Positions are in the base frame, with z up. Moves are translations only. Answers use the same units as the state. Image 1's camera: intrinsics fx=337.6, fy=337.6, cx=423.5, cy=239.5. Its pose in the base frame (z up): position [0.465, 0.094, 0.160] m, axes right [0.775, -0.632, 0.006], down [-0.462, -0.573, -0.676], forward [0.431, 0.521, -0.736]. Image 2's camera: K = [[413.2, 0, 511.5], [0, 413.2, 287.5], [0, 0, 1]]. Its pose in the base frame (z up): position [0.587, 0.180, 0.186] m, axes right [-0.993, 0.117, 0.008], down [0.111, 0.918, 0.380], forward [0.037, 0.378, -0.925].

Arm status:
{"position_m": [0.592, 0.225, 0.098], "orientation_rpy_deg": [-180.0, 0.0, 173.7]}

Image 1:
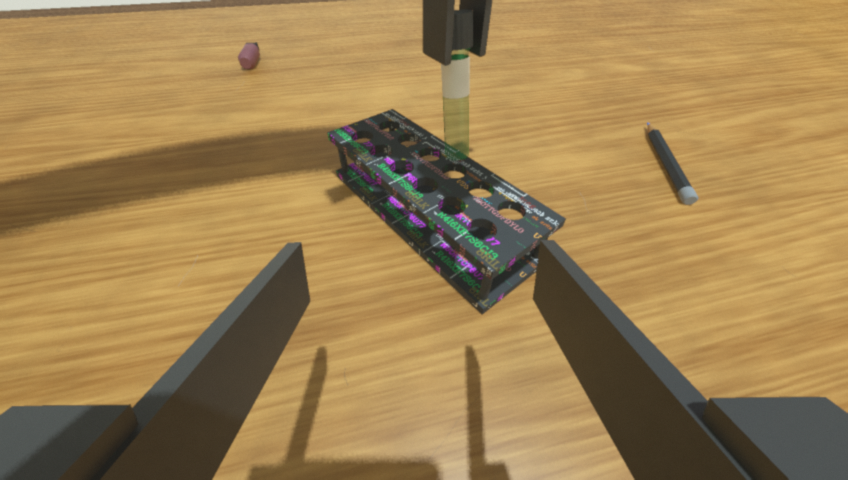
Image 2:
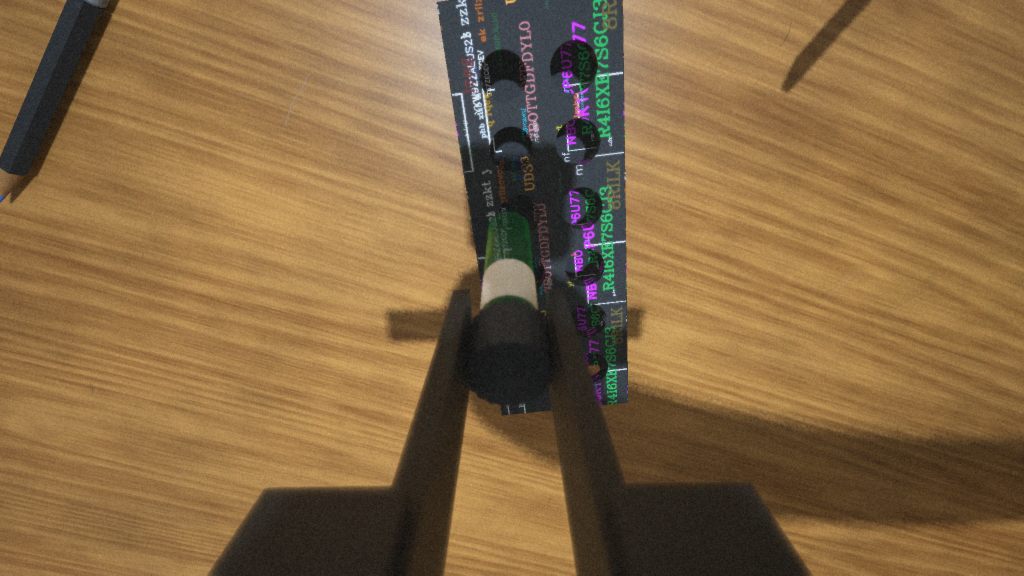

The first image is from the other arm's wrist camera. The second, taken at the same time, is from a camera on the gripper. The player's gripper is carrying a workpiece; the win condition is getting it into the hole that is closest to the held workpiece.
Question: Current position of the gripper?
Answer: [0.592, 0.225, 0.098]
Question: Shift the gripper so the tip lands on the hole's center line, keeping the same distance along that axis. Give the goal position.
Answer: [0.588, 0.222, 0.098]
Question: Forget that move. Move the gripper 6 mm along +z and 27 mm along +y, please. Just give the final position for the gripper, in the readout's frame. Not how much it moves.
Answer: [0.592, 0.252, 0.104]
